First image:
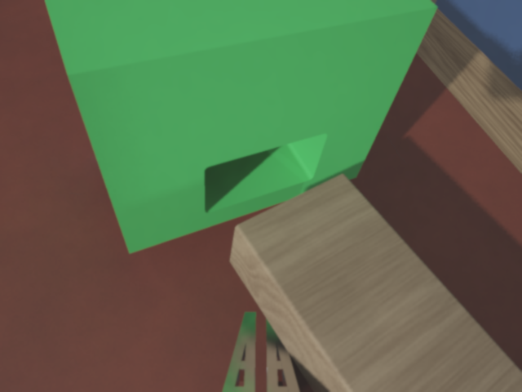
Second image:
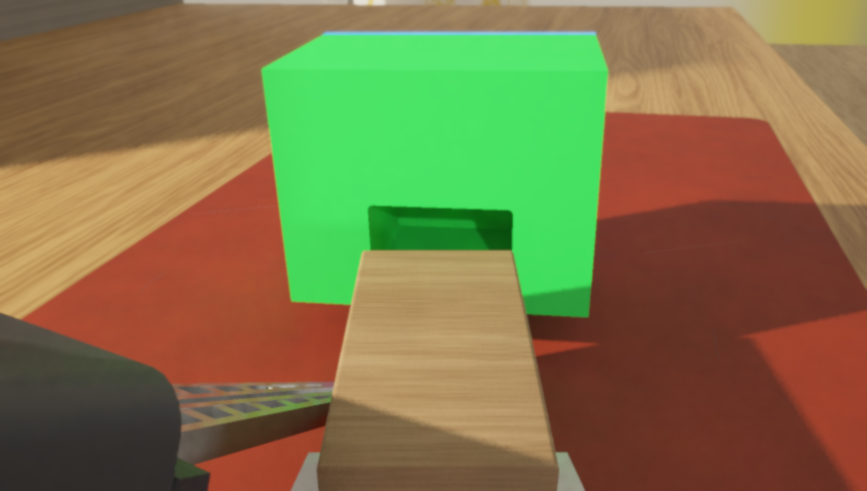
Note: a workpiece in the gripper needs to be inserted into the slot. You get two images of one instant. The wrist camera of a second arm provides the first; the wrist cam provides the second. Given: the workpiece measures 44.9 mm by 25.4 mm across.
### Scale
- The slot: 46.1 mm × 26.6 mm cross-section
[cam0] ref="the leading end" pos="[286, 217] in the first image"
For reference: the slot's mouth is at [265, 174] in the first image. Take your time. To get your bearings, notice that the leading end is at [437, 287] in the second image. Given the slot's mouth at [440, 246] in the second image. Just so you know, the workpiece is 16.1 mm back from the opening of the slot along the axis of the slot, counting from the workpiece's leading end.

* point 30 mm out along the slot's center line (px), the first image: [305, 242]
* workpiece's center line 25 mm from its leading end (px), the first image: [330, 275]
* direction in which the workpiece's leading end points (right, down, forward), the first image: [-0.55, -0.72, 0.42]
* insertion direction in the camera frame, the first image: [-0.42, -0.76, 0.49]
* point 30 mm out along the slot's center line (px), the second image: [425, 291]
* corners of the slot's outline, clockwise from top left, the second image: [367, 205], [513, 209], [511, 286], [372, 279]
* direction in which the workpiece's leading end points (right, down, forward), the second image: [0.00, -0.45, 0.89]
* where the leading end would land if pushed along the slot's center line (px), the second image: [445, 264]
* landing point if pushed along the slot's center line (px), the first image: [266, 183]
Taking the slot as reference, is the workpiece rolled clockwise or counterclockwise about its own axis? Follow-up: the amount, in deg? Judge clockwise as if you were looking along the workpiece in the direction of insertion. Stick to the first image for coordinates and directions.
1.4° clockwise
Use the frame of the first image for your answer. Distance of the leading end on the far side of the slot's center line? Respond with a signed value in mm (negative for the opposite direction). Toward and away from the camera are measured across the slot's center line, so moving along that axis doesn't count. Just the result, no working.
6.4
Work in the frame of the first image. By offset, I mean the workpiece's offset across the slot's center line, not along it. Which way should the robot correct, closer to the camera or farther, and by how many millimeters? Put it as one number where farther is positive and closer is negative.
-6.4 mm
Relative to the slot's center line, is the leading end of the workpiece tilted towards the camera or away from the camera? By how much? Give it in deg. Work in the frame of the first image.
4.5° towards
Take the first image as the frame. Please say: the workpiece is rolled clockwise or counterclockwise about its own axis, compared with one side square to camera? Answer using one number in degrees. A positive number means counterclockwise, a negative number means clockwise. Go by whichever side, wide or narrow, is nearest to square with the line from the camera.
-27.9
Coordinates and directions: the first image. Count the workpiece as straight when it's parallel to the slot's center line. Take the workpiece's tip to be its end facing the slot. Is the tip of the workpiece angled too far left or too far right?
Too far left
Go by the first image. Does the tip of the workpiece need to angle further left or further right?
Further right
